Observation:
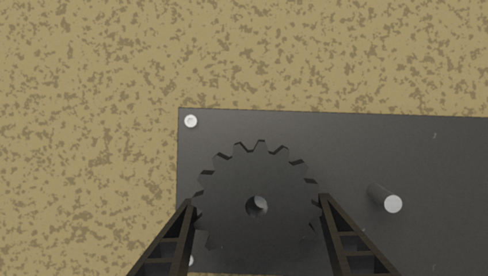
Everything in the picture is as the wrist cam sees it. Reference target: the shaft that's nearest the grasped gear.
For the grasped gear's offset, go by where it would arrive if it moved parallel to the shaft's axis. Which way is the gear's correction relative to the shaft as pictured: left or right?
Right
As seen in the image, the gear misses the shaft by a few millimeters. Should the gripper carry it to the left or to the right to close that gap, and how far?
To the right, 2.4 mm
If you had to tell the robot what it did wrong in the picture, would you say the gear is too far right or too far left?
I'd say it's too far left.
